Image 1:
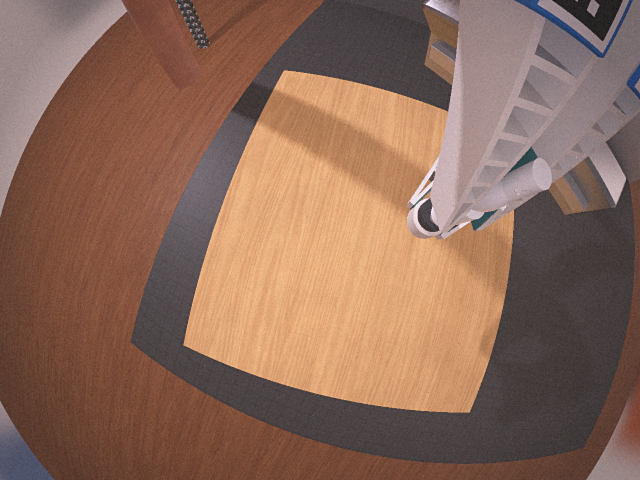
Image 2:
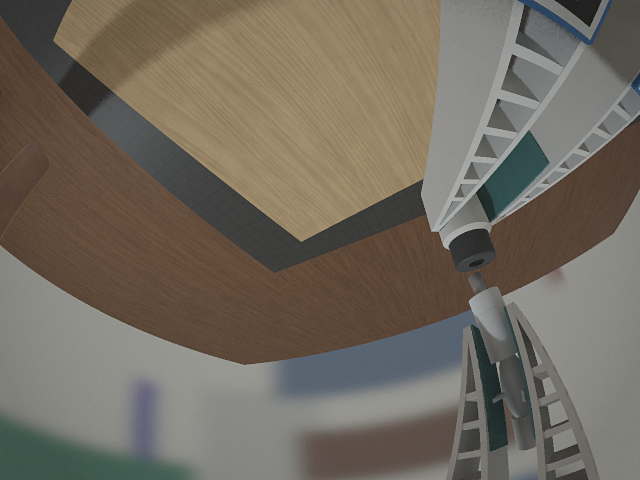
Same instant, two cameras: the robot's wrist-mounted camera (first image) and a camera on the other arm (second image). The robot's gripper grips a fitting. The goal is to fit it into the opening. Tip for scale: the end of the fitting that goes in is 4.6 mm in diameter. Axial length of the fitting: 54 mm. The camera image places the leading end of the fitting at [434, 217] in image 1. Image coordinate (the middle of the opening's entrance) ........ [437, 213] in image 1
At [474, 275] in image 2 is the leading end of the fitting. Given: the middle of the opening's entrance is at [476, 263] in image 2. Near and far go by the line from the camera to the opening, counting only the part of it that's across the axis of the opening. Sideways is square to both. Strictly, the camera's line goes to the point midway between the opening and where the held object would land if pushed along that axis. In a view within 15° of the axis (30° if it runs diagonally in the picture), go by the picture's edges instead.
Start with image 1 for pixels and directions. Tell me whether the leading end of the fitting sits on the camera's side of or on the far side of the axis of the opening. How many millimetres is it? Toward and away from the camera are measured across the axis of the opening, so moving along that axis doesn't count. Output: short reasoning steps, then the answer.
Image 1: tip at [434, 217], opening at [437, 213]
Image 2: tip at [474, 275], opening at [476, 263]
Let g be the gap along the axis, d the offset away from image 1's camera, and s the offset downward in image 1
s ≈ 1.0 mm
In image 1 it looks -1.9 mm out along the axis: 0.37 g + 0.93 d - 0.01 s = -1.9
In image 2 it looks 3.2 mm out along the axis: 0.96 g - 0.18 d + 0.23 s = 3.2
Solving: g = 2.5 mm, d = -3.0 mm
Answer: 3.0 mm to the camera's side

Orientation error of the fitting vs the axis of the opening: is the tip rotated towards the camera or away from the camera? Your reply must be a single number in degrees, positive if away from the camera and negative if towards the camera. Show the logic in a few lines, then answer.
Tip at [434, 217]
50 mm back along its center line: [530, 178]
If it were straight, that would be at [505, 176]
The difference has a component of 22.3 px away from the camera
At about 3.28 px/mm, that's 22.3 / 3.28 = 6.8 mm
Its tail end leans asin(6.8 / 50) = 8° that way, so its tip points towards the camera
Answer: -8

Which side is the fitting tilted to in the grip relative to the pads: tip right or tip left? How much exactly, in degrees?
0 deg

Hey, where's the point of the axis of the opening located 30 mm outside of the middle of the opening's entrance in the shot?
[469, 193]

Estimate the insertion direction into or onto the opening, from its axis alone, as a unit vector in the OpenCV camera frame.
[0.14, 0.08, 0.99]

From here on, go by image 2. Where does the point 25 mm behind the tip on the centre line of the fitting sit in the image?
[505, 353]

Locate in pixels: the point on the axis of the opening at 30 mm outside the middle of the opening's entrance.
[501, 365]

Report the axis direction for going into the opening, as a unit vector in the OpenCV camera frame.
[-0.06, -0.86, 0.50]

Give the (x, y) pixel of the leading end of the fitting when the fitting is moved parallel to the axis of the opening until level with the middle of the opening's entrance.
[472, 267]

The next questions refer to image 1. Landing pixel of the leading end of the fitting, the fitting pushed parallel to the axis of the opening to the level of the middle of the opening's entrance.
[433, 218]
